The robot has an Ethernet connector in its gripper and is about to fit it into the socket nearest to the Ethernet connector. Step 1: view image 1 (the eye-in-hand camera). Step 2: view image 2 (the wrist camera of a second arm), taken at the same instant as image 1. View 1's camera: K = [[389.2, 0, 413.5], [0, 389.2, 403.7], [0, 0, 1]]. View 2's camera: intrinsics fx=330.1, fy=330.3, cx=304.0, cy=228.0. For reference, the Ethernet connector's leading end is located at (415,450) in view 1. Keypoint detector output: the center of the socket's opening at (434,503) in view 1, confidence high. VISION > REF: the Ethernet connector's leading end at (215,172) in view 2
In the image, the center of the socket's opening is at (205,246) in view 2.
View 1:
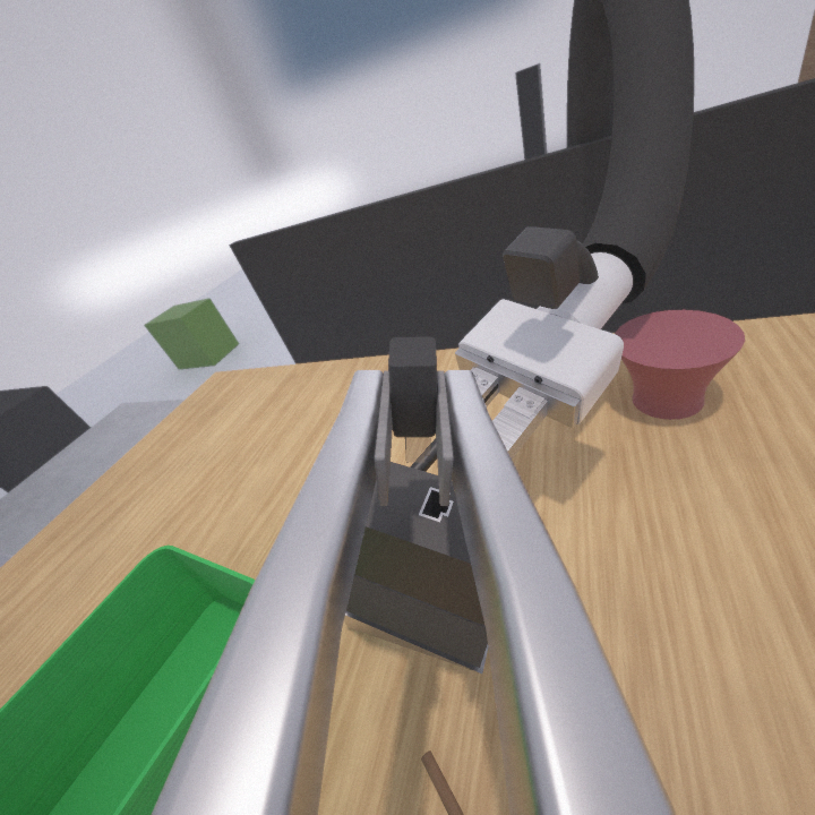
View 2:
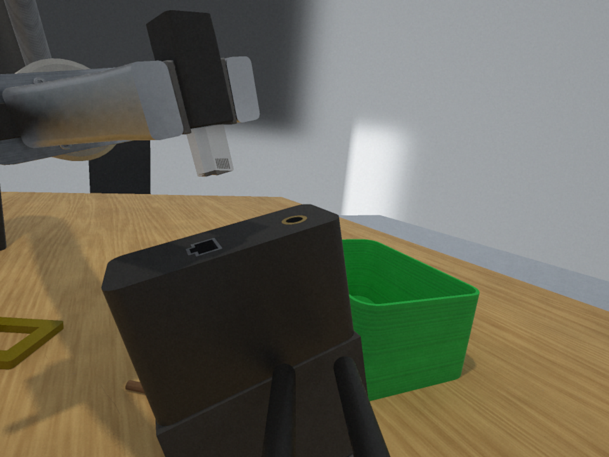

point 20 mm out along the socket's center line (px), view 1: (435,473)
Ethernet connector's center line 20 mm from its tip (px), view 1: (414,411)
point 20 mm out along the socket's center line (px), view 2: (190,192)
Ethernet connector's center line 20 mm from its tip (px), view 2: (200,109)
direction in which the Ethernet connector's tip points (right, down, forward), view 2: [0.15, 0.92, 0.35]
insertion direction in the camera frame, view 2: [0.16, 0.93, 0.33]
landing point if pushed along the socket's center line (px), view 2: (233,241)
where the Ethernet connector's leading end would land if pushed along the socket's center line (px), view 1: (416,489)
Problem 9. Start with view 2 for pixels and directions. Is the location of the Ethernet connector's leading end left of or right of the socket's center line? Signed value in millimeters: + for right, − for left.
+10
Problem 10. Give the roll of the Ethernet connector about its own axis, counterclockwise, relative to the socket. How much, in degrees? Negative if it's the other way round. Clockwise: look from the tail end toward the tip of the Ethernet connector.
+21
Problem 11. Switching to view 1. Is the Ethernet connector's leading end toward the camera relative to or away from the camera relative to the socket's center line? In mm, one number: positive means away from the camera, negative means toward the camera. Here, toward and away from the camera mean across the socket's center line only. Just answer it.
+7
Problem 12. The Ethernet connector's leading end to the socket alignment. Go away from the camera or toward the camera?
toward
